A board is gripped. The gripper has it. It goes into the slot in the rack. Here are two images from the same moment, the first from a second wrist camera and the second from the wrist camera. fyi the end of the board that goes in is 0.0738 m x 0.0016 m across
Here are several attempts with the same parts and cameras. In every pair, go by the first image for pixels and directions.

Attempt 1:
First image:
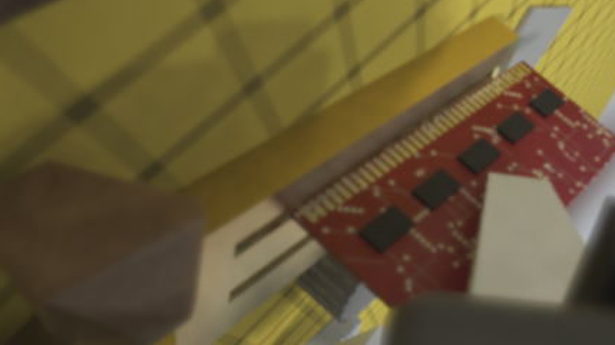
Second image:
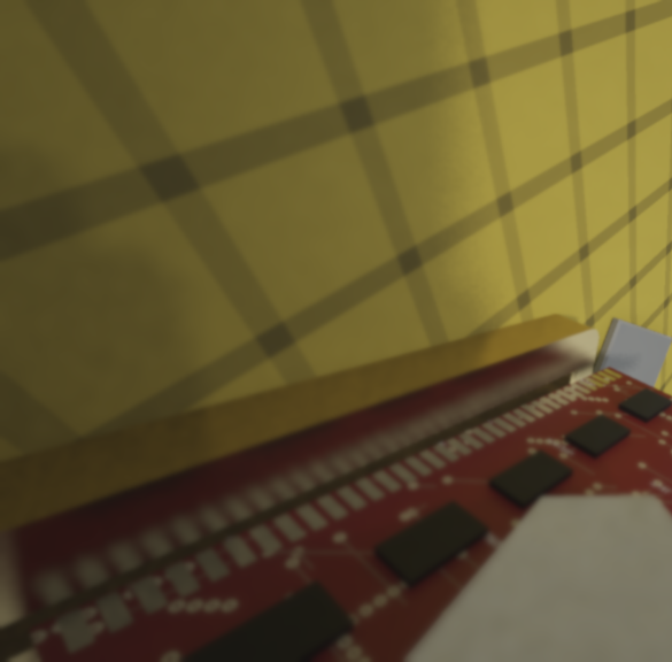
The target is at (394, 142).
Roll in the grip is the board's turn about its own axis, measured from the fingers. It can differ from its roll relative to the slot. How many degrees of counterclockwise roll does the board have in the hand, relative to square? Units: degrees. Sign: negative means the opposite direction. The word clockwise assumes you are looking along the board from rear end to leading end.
0
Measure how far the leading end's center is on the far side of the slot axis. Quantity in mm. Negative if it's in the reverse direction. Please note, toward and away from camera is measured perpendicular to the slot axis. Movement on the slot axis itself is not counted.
6.3
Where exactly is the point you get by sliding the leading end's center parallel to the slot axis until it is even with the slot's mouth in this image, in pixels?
(425, 120)

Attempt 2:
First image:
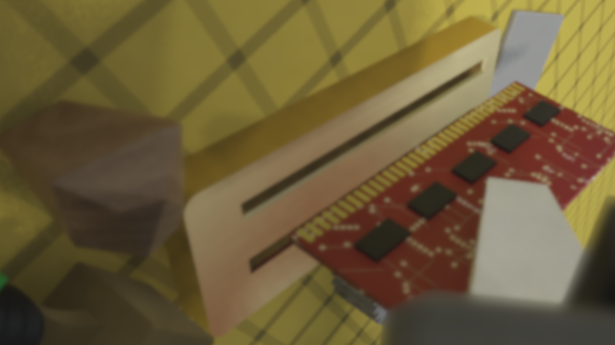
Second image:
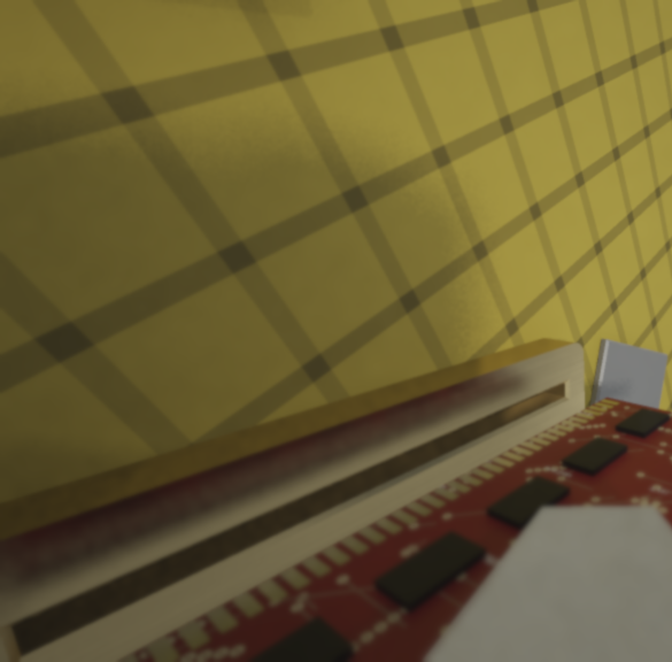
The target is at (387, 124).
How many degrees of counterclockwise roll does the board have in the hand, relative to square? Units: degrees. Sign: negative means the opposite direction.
0
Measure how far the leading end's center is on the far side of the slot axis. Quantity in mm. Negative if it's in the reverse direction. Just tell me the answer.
0.0
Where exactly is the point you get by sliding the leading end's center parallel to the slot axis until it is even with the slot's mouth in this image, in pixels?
(387, 124)

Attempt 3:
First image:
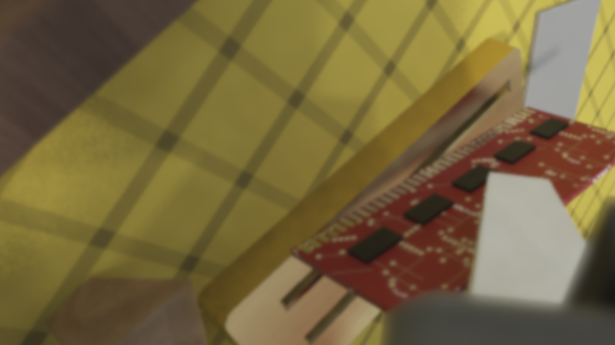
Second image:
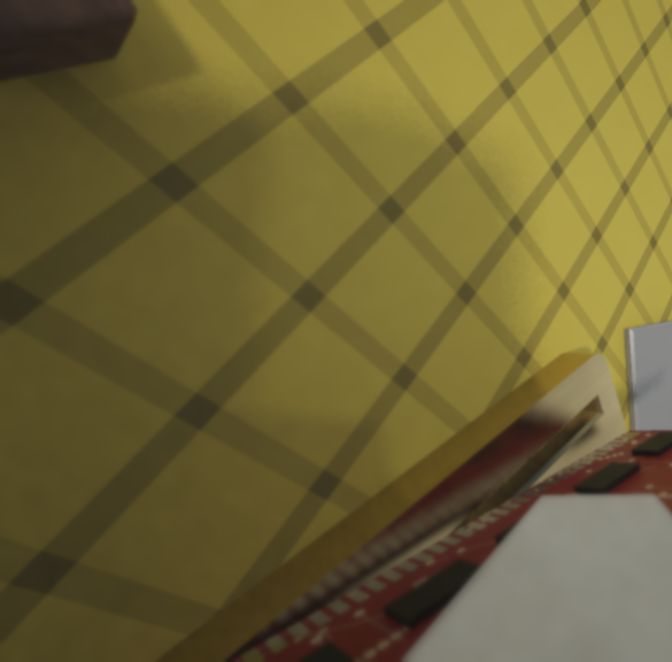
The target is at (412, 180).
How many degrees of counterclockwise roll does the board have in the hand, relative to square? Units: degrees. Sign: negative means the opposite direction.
1
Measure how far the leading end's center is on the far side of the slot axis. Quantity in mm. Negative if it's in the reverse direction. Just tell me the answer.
0.6
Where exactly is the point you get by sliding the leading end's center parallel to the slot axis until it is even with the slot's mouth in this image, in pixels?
(422, 164)

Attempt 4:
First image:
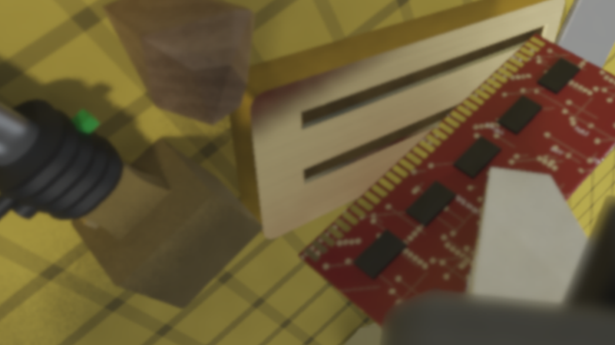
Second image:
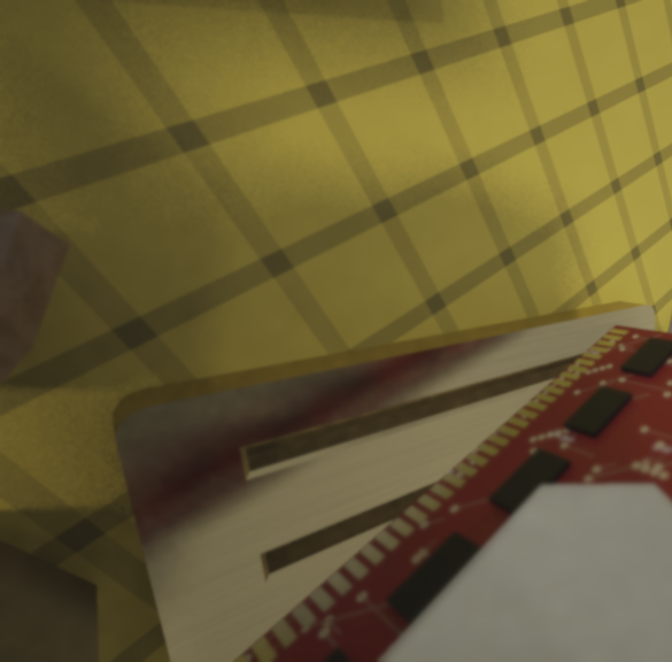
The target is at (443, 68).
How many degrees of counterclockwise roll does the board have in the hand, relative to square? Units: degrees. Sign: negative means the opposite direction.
20
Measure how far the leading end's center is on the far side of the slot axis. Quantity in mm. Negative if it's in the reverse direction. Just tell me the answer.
-9.6
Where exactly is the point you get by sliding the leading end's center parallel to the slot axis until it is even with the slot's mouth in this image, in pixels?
(388, 101)

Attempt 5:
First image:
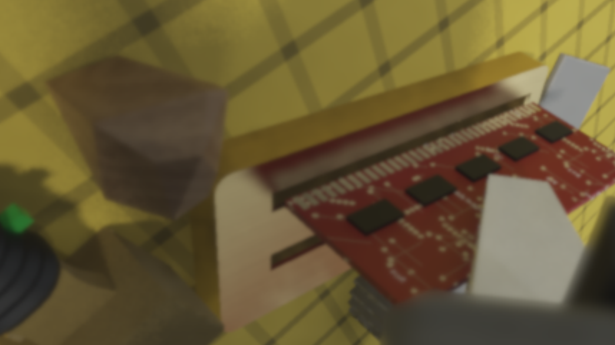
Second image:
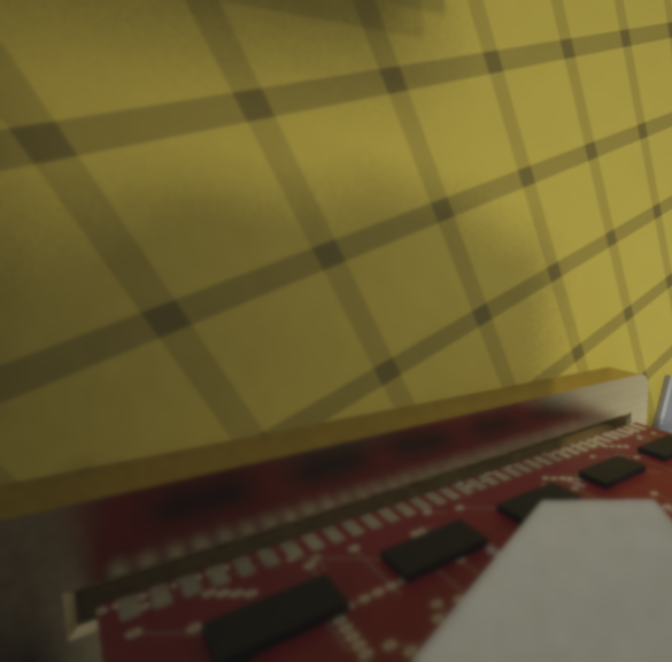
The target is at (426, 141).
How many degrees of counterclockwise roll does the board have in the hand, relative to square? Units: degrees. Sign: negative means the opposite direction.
-6
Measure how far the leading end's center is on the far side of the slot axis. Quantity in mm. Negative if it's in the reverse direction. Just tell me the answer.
0.3
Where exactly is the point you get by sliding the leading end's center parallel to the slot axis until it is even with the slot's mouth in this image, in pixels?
(427, 140)
